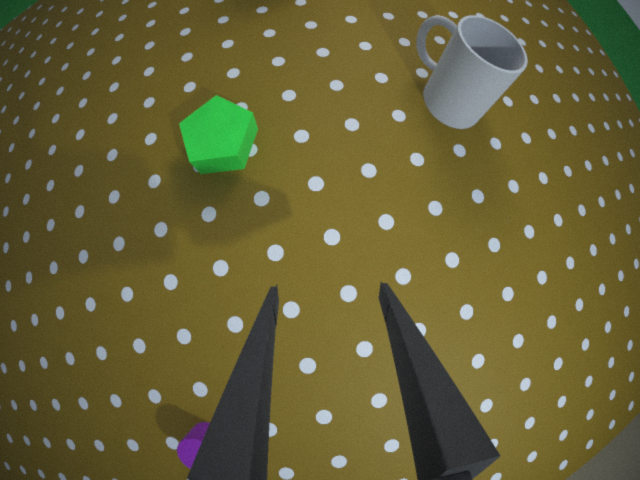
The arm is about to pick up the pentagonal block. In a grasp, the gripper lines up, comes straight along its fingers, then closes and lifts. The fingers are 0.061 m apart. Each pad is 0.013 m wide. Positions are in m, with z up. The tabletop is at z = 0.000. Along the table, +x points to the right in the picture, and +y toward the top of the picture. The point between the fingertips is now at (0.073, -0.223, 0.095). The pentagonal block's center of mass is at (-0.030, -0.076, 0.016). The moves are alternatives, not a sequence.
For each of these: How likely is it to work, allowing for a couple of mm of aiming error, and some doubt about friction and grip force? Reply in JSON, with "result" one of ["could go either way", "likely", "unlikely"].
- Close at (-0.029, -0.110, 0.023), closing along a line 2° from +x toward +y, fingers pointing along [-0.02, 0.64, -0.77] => {"result": "could go either way"}
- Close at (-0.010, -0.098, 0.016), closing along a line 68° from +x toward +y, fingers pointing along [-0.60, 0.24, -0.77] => {"result": "unlikely"}
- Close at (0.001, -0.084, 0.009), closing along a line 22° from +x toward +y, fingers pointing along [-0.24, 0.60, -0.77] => {"result": "unlikely"}
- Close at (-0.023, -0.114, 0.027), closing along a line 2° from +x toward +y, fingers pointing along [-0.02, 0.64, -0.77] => {"result": "unlikely"}
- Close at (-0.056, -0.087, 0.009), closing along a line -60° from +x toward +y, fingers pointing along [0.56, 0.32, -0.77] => {"result": "likely"}
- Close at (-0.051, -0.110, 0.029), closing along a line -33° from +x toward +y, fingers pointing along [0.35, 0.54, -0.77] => {"result": "unlikely"}
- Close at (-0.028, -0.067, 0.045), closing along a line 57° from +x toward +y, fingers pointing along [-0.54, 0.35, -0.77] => {"result": "unlikely"}
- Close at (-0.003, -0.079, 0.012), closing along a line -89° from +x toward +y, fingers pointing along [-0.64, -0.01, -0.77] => {"result": "likely"}
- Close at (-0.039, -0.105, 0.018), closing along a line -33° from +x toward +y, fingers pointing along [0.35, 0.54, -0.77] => {"result": "unlikely"}
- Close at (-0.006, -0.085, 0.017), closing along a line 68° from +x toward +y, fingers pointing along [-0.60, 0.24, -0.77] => {"result": "likely"}
